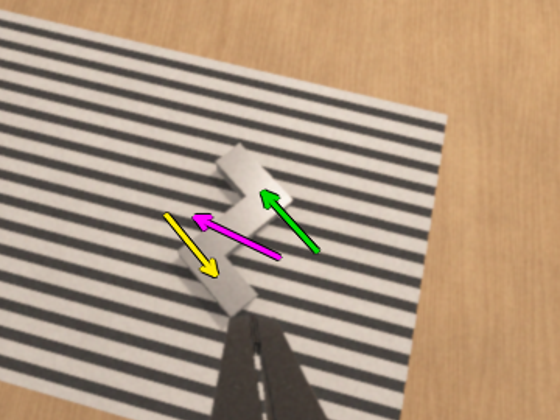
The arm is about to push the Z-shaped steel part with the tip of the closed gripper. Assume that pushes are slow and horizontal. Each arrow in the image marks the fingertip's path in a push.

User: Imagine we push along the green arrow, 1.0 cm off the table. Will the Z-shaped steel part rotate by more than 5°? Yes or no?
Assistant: Yes
